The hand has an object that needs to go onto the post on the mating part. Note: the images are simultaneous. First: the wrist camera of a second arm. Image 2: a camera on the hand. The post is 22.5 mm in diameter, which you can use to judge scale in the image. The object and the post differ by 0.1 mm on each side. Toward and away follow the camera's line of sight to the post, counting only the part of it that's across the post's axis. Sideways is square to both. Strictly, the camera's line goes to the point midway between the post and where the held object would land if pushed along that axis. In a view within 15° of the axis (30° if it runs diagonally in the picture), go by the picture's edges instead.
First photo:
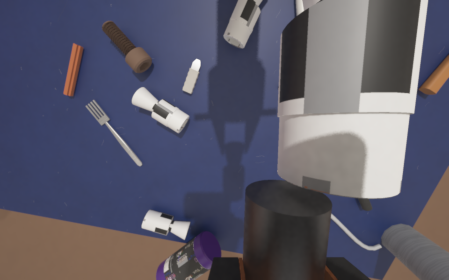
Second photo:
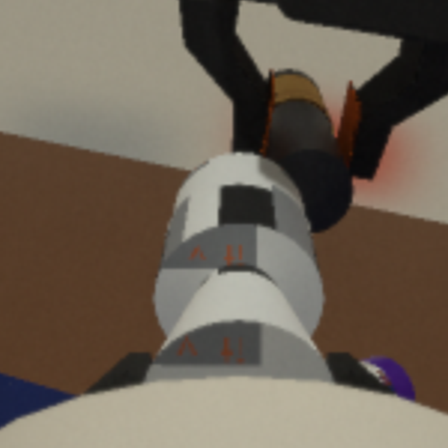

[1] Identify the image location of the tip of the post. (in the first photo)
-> (285, 193)
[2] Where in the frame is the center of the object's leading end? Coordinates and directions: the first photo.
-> (328, 177)
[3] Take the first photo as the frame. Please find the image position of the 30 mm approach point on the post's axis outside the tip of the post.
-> (293, 84)
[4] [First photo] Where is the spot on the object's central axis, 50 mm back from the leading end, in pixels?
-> (341, 11)
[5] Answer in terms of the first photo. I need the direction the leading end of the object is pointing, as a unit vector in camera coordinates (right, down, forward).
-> [0.00, 0.99, 0.11]
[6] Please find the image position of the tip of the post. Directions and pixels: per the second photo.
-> (309, 192)
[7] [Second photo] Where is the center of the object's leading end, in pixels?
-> (238, 213)
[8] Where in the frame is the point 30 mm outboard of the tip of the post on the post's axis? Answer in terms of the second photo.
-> (319, 238)
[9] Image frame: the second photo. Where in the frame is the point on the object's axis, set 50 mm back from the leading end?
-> (238, 314)
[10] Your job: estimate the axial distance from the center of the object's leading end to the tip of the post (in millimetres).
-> 2.6 mm
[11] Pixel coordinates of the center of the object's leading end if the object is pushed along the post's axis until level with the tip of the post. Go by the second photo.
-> (239, 209)
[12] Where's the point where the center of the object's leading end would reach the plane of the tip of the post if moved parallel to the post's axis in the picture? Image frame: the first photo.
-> (328, 184)
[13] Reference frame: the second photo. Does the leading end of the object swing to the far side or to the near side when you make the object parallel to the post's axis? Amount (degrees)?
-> far side, 2°
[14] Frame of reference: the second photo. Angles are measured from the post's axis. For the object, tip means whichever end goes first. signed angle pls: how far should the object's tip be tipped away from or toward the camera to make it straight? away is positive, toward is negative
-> +2°
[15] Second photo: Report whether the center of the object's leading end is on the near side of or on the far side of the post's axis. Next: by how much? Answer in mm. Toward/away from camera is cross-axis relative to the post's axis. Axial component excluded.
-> far side, 2.9 mm
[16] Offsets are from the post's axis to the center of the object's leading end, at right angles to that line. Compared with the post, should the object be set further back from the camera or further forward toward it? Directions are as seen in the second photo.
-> Further forward
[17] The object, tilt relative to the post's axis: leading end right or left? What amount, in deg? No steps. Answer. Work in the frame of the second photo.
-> 0°
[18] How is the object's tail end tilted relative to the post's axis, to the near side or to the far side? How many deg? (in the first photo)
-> far side, 1°
